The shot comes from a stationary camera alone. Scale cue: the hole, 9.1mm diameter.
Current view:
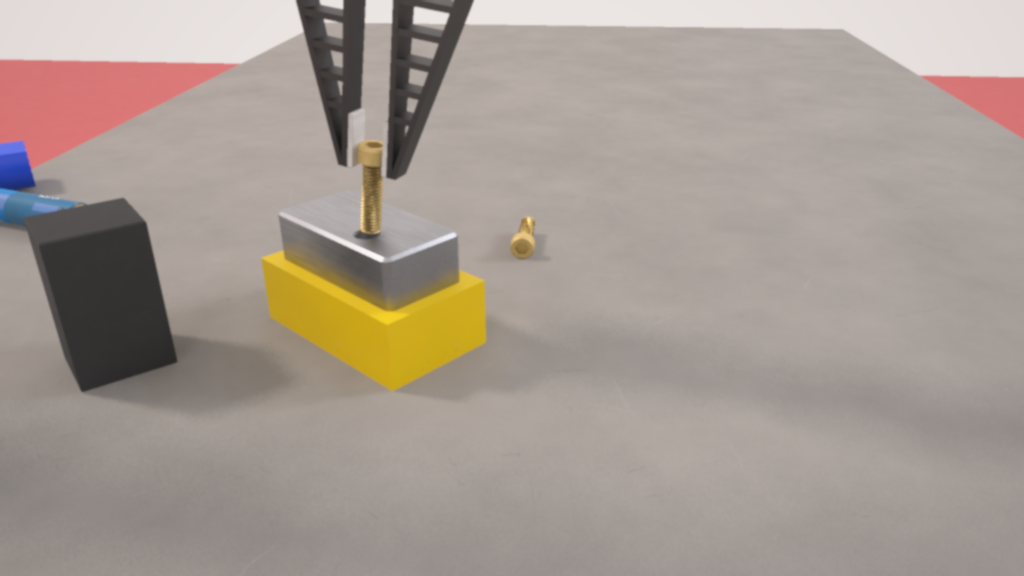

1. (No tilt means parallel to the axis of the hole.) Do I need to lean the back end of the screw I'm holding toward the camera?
No.
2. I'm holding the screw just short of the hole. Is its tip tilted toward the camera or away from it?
Away from the camera.
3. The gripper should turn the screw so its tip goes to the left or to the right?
So the tip goes to the right.
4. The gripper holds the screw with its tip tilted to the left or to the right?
The tip is tilted to the left.
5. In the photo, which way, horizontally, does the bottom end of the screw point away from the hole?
Left
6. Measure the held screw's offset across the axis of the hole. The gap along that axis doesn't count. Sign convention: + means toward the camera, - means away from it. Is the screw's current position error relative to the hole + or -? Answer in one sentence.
The error is -.
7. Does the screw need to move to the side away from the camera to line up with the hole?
No
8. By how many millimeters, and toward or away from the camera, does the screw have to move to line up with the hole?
2.4 mm toward the camera.
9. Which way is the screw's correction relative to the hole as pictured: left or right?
Left
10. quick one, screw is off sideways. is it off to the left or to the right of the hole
to the right
